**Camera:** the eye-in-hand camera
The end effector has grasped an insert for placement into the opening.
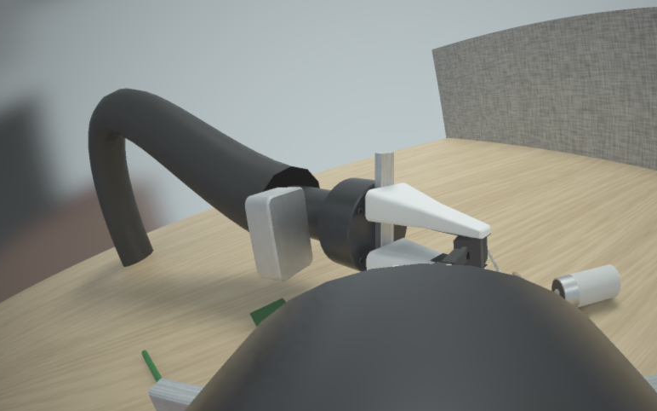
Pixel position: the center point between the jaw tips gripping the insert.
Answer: [422, 284]

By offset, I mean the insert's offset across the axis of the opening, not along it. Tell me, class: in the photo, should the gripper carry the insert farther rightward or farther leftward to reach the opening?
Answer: It should carry it farther leftward.

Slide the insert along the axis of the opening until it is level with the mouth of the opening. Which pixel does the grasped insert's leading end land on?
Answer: [474, 238]

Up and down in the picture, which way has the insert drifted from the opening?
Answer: Up

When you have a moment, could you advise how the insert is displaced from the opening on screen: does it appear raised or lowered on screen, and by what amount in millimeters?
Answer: Raised, 11 mm

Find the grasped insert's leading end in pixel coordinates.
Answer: [464, 250]

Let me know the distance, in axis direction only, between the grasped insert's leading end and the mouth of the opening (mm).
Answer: 24

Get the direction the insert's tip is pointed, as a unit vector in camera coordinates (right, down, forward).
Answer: [0.43, -0.25, 0.87]

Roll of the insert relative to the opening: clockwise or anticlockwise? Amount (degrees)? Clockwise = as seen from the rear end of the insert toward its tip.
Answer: Can't tell exactly from this view: probably between 13 deg clockwise and 23 deg anticlockwise. A closer look or another angle would help.

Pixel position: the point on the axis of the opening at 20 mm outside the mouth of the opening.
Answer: [459, 267]

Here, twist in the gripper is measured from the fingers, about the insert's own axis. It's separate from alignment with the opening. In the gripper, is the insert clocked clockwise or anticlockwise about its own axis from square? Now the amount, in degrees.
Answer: Can't tell exactly from this view: probably between 19 deg clockwise and 17 deg anticlockwise. I'd look again from closer, or from another side.

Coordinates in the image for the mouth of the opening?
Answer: [467, 255]

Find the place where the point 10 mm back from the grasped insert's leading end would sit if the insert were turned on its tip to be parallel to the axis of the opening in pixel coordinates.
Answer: [460, 256]
